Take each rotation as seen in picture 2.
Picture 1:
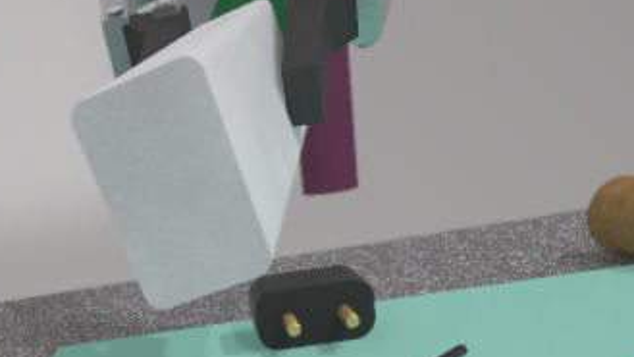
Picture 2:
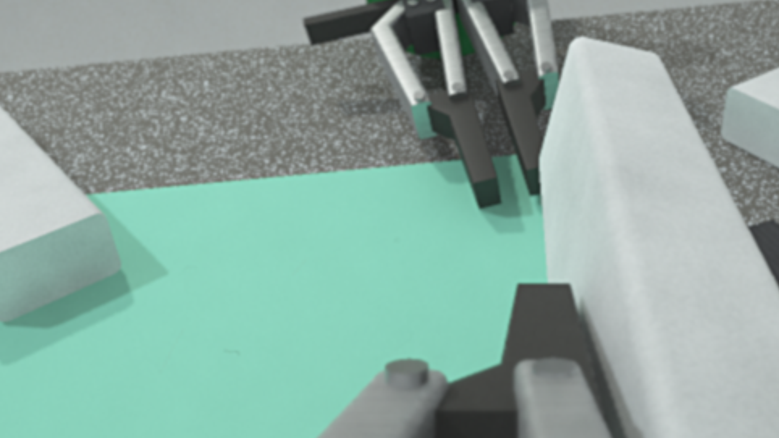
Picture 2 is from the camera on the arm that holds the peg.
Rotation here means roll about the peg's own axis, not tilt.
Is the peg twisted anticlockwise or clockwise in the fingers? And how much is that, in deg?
Clockwise, 13.0°
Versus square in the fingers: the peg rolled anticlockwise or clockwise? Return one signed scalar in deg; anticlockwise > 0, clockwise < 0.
-13.0
